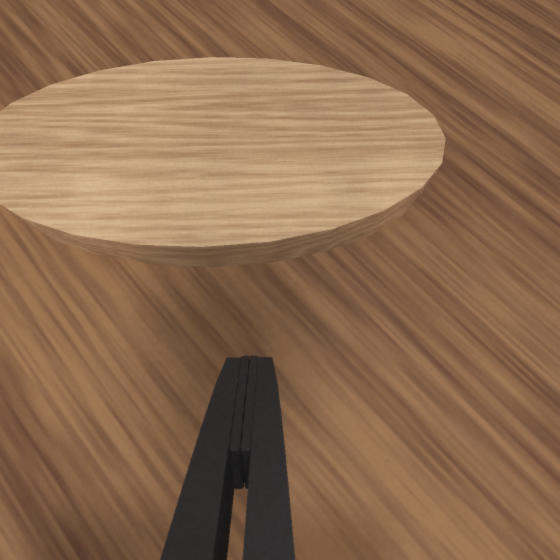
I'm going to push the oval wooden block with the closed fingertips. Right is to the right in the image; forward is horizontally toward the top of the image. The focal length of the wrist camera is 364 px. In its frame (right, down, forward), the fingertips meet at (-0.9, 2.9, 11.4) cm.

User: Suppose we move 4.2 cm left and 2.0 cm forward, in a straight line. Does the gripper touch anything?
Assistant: No.

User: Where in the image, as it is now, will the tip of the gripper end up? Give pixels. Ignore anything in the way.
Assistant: (126, 312)

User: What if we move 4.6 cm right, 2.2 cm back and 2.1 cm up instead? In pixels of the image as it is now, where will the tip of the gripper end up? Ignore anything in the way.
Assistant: (431, 465)
